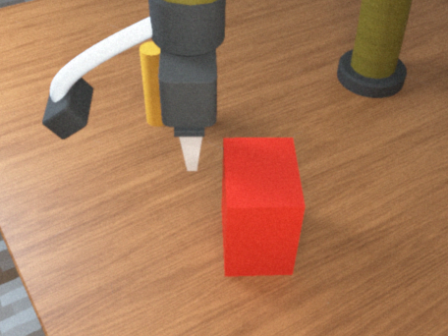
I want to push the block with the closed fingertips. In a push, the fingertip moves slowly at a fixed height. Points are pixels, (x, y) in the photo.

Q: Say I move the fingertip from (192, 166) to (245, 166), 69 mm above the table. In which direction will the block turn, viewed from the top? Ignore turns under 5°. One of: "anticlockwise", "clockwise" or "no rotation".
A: clockwise
